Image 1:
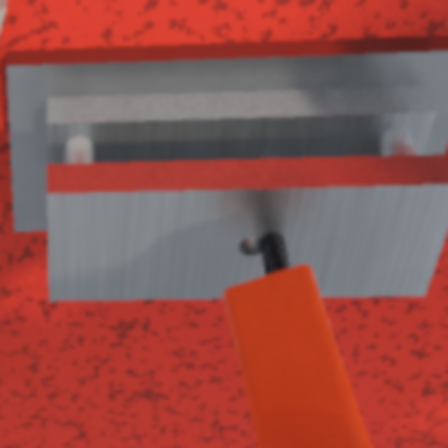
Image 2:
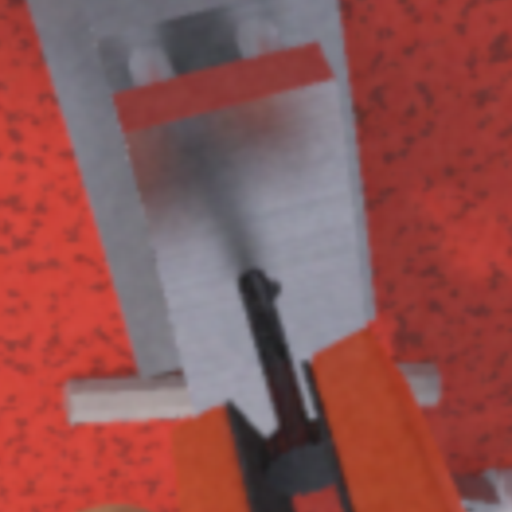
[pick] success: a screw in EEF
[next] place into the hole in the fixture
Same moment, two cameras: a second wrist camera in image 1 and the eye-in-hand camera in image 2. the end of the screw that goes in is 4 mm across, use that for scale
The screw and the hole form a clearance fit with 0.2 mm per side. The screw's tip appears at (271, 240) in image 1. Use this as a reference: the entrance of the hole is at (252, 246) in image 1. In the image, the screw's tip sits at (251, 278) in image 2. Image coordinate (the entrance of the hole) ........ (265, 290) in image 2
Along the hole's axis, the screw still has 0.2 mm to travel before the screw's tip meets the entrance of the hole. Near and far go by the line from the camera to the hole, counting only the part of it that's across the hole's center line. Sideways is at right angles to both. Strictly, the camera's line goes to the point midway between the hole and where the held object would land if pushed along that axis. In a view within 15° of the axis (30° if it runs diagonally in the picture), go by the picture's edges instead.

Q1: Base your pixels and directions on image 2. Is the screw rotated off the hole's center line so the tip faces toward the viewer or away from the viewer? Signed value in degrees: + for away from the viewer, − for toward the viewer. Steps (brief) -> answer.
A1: If it were straight, the screw would be seen about 47° from end-on
It's seen about 48° from end-on
Its rear end leans 48 - 47 = 1° away from the viewer, so its tip points toward the viewer
Answer: -1
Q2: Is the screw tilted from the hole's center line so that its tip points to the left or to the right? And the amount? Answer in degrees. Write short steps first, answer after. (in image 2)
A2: Tip at (251, 278)
20 mm back along its center line: (288, 403)
If it were straight, that would be at (289, 401)
The difference has a component of 2.0 px to the left
At about 8.66 px/mm, that's 2.0 / 8.66 = 0.2 mm
Its rear end leans asin(0.2 / 20) = 1° that way, so its tip points to the right
Answer: Right, 1 deg
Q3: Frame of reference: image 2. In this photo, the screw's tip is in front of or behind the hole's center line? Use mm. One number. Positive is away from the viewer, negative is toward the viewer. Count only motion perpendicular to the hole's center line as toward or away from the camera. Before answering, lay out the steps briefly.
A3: Image 2: tip at (251, 278), hole at (265, 290)
Image 1: tip at (271, 240), hole at (252, 246)
Let g be the gap along the axis, d the offset away from image 2's camera, and s the offset to the right in image 2
s ≈ -1.2 mm
In image 2 it looks -1.9 mm out along the axis: 0.74 g + 0.68 d = -1.9
In image 1 it looks 3.2 mm across the axis (right is positive): -0.99 d - 0.16 s = 3.2
Solving: g = 0.2 mm, d = -3.0 mm
Answer: -3.0
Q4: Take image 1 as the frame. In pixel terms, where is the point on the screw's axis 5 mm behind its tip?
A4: (275, 261)
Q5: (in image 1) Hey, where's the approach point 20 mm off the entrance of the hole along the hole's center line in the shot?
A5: (268, 336)
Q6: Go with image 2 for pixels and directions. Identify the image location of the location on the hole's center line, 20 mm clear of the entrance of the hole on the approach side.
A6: (303, 412)
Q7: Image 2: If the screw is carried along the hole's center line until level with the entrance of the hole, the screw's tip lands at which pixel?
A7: (251, 277)
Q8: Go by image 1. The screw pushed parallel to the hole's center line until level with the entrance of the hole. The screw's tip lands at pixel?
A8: (271, 239)
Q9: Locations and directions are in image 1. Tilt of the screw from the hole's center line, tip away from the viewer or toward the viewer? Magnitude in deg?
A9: Away, 1 deg
